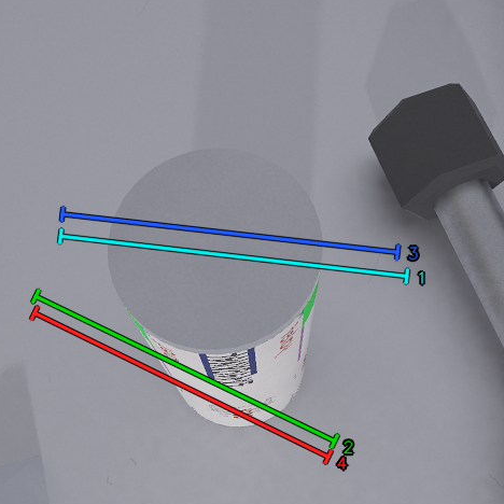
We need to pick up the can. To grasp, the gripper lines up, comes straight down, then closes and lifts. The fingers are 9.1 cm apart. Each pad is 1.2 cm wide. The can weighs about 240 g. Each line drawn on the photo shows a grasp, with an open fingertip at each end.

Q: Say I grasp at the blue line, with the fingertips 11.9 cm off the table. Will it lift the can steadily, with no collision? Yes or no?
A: Yes
